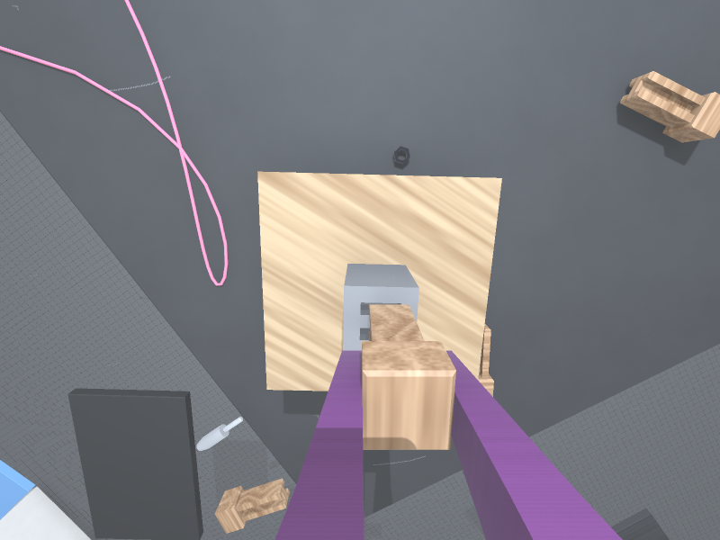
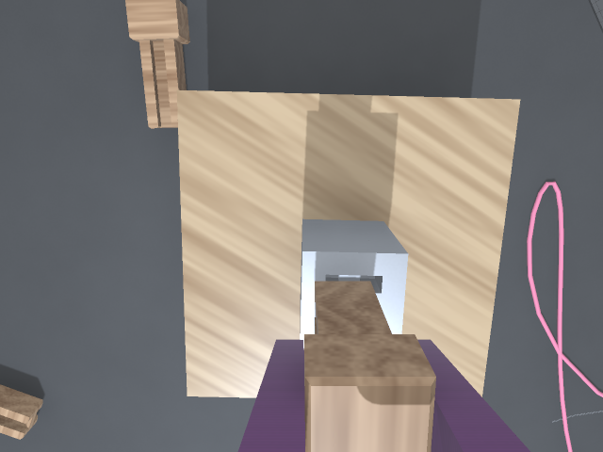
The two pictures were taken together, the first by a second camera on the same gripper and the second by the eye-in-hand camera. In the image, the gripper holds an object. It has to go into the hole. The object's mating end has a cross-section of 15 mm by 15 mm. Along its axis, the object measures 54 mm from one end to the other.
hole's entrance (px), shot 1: [380, 322]
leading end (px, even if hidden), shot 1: [388, 322]
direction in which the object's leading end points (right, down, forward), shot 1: [0.00, -0.23, 0.97]
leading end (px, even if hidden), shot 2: [341, 306]
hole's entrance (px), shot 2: [352, 301]
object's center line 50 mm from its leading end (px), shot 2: [365, 421]
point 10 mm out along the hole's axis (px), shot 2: [356, 317]
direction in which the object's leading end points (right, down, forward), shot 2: [0.00, -0.23, 0.97]
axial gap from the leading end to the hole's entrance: 1.8 mm
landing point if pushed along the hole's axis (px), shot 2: [341, 303]
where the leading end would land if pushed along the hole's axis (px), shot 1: [388, 320]
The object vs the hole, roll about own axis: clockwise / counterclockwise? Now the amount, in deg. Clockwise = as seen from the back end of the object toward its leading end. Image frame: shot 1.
counterclockwise, 1 degree
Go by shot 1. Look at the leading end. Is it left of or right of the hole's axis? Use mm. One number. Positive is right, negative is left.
3.2
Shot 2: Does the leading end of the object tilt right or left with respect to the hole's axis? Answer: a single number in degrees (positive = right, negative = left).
0
